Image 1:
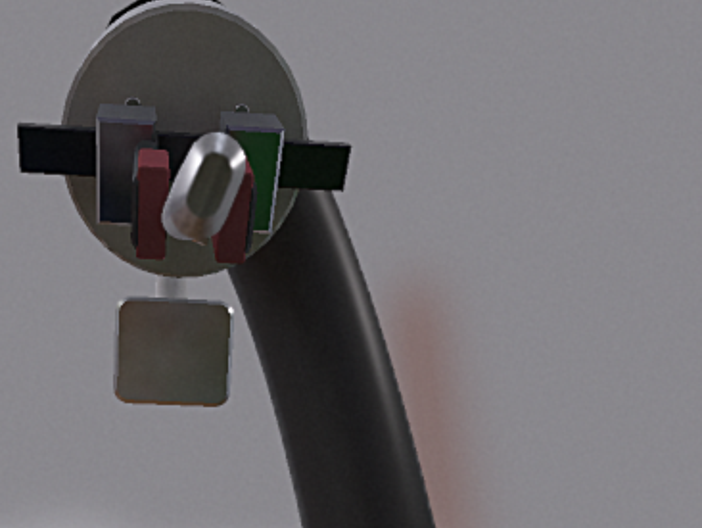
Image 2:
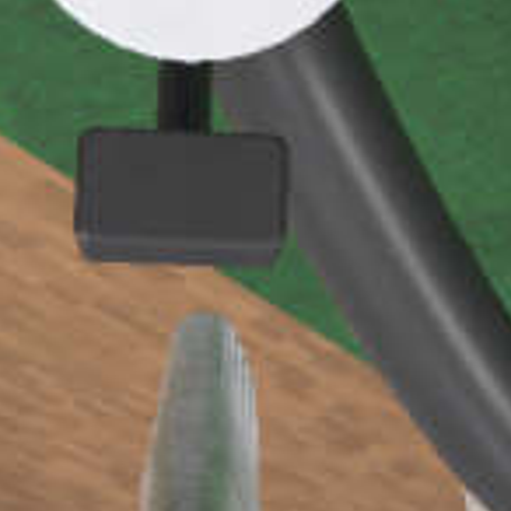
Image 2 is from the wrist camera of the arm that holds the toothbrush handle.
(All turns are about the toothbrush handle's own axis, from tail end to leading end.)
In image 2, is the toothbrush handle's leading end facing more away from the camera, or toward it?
Away
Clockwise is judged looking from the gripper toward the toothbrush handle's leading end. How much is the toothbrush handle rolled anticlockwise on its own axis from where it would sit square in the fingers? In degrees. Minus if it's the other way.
20.7
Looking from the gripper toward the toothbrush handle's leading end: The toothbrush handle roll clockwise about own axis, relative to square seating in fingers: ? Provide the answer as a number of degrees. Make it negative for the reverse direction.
-20.7
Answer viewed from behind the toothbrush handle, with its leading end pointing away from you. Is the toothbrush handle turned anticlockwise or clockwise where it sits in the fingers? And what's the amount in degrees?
Anticlockwise, 20.7°
